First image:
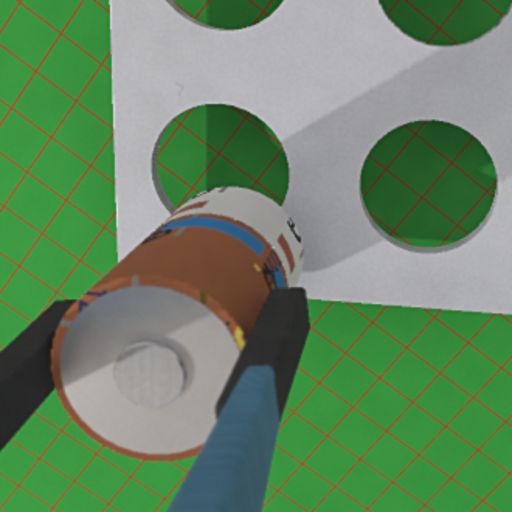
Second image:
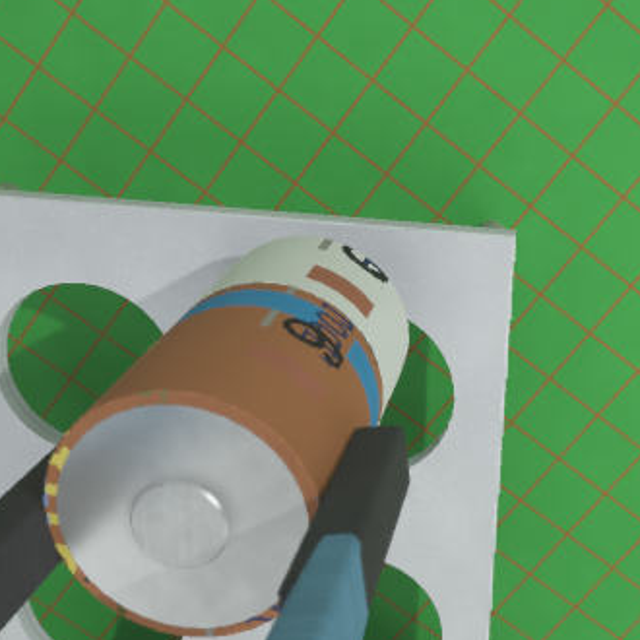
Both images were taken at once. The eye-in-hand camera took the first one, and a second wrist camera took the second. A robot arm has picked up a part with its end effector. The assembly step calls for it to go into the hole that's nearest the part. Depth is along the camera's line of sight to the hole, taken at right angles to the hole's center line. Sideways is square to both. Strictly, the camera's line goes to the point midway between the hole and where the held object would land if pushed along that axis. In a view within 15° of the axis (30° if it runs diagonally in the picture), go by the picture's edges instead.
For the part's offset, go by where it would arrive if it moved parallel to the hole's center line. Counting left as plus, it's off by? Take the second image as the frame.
13 mm

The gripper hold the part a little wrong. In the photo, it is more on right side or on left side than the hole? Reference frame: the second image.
Left side

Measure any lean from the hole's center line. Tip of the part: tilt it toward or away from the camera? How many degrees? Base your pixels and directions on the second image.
Away, 2°

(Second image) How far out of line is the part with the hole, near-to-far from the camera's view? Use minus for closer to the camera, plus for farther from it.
-12 mm
